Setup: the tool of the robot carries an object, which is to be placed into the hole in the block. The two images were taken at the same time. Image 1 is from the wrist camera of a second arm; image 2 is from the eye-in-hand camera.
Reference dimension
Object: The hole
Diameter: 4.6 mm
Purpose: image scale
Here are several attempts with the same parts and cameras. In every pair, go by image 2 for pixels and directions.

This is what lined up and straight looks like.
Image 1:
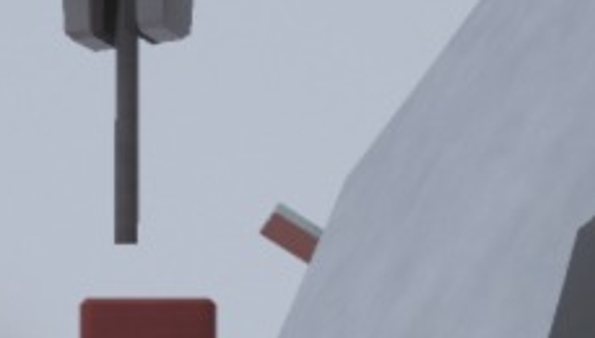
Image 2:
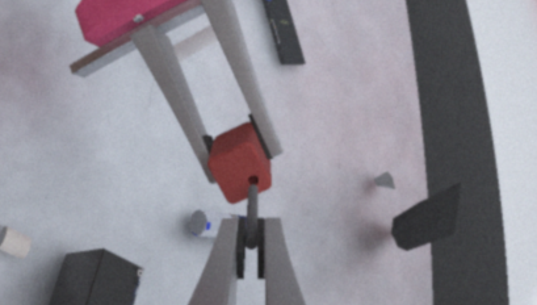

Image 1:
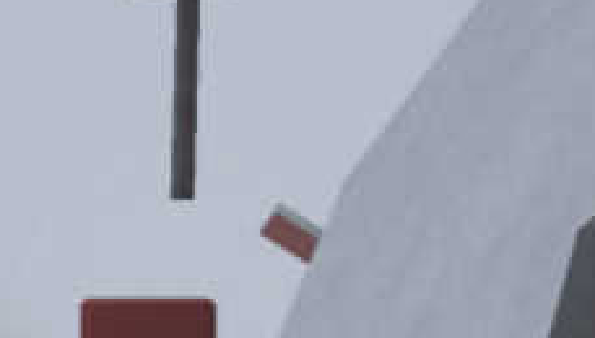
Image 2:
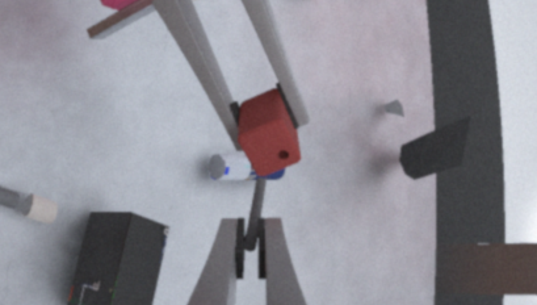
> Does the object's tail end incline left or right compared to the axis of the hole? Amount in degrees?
5° left
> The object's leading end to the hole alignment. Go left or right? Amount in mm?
9.5 mm right
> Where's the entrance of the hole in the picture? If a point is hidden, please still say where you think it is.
(283, 155)
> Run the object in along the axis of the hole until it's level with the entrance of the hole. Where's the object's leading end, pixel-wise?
(260, 159)

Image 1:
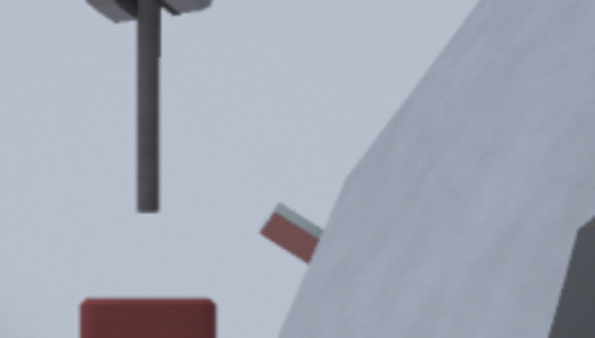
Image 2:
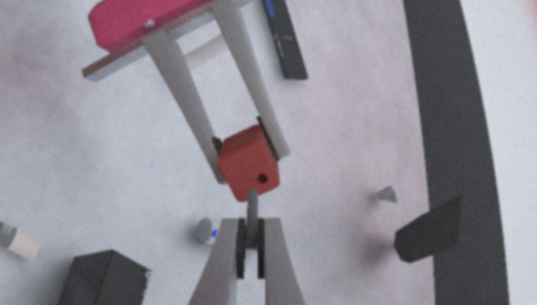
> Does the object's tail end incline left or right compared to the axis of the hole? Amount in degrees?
0°
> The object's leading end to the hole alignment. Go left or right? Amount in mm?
3.6 mm right
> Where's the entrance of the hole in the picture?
(262, 178)
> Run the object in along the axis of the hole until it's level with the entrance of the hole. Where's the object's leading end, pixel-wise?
(253, 181)
